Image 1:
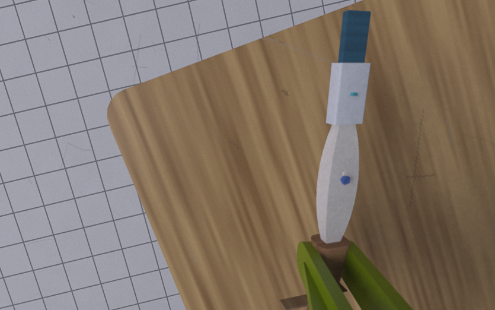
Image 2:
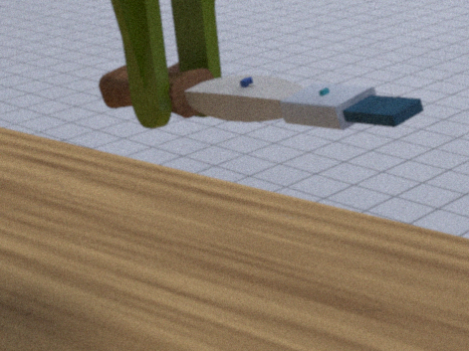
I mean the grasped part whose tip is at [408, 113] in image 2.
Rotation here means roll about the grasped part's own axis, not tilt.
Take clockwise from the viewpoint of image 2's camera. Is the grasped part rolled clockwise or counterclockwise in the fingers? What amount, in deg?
counterclockwise, 13°

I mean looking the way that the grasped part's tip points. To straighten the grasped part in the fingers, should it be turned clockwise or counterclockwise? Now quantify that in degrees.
counterclockwise, 13°

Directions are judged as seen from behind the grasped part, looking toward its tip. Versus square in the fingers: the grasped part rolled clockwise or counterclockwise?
clockwise

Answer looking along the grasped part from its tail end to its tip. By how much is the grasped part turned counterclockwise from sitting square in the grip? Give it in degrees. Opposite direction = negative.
-13
